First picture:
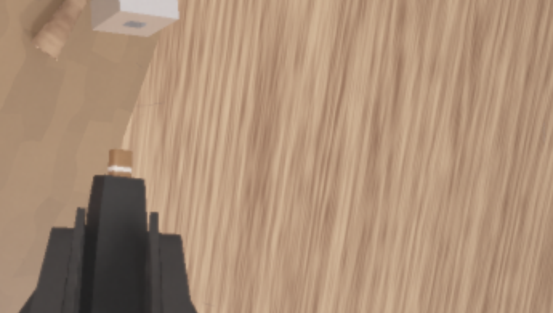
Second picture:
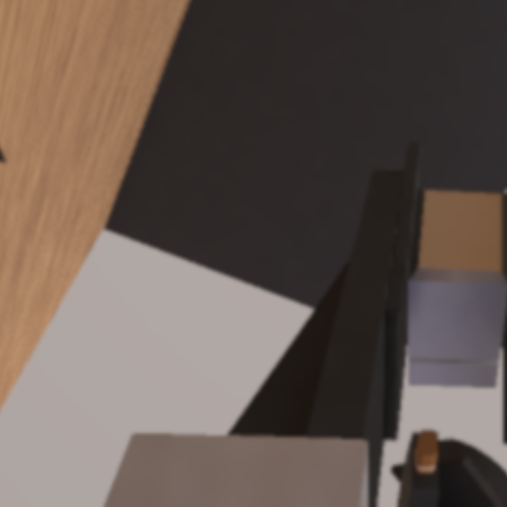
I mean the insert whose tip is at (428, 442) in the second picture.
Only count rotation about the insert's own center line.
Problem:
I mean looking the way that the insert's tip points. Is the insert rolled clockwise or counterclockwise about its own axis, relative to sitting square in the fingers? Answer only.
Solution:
Clockwise
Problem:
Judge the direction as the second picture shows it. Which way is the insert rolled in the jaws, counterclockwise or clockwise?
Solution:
Counterclockwise
